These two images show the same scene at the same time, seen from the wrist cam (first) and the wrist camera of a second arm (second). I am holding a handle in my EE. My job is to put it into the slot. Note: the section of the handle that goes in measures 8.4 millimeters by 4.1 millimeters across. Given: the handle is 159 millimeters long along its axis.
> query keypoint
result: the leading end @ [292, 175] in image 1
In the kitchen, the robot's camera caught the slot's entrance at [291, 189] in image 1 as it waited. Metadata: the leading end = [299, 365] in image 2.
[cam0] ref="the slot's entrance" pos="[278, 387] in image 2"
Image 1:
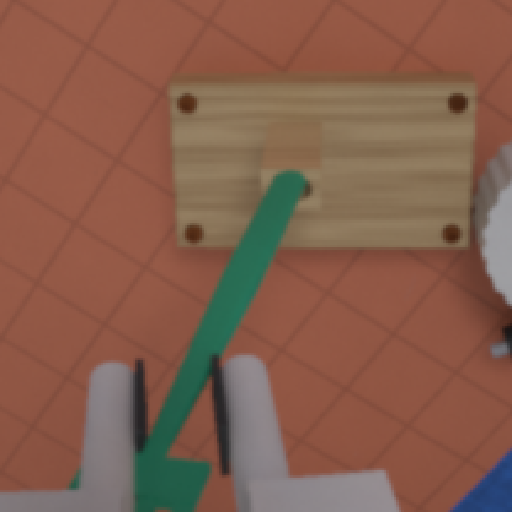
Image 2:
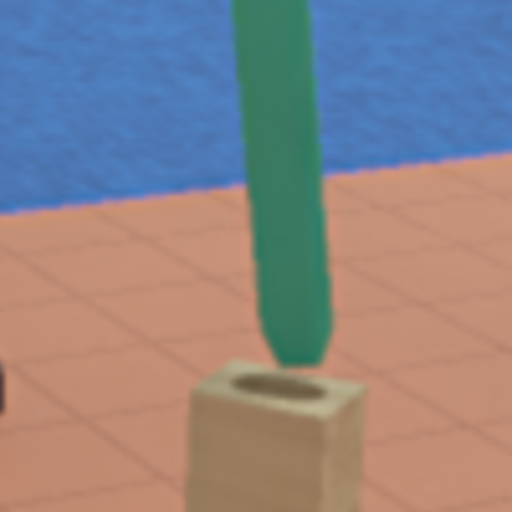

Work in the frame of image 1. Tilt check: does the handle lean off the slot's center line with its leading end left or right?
Right

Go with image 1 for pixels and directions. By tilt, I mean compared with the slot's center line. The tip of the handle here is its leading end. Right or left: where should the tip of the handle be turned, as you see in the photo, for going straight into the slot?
left

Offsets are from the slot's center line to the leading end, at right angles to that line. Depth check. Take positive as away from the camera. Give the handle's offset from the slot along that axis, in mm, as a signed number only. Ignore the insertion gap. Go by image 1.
-4.3

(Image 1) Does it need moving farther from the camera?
Yes.

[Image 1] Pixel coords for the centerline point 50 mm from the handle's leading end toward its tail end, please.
[251, 259]

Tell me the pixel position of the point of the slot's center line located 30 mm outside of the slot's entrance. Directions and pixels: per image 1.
[287, 238]

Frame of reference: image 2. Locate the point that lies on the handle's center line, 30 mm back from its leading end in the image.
[276, 80]

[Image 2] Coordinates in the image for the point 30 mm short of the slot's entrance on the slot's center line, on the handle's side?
[293, 103]

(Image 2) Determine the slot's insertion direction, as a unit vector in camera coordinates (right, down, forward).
[-0.03, 0.94, 0.34]

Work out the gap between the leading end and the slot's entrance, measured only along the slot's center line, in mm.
1.2 mm

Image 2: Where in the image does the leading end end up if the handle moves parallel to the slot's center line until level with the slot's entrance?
[299, 376]

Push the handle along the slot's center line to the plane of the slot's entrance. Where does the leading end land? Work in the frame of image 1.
[292, 173]
